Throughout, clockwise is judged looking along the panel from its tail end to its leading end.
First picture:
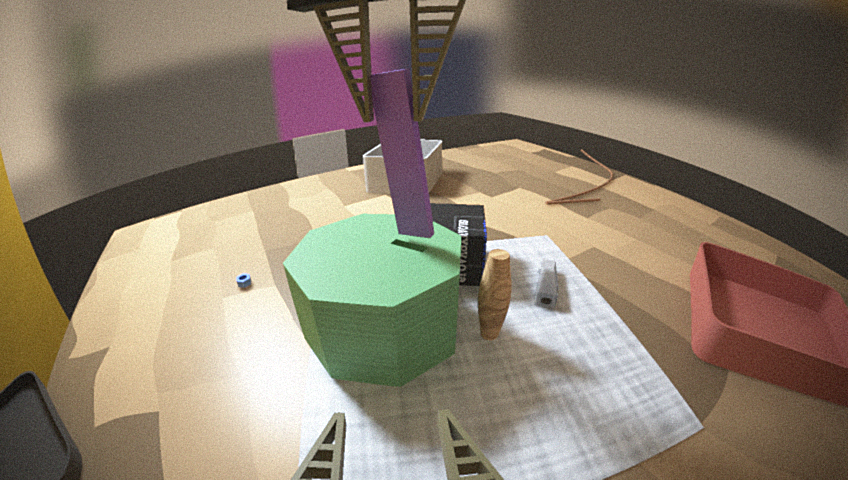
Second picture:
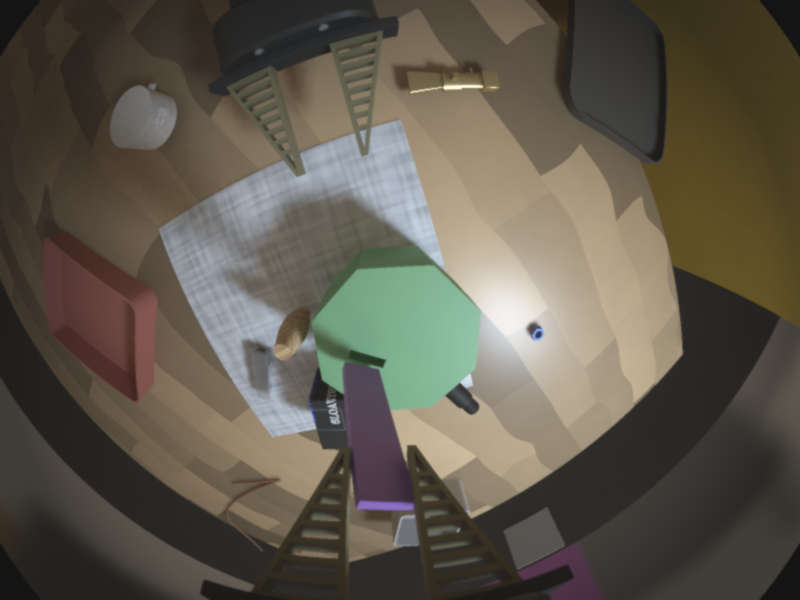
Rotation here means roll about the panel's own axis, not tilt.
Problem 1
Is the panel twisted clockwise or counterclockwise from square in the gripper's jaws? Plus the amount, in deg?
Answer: 18 degrees clockwise
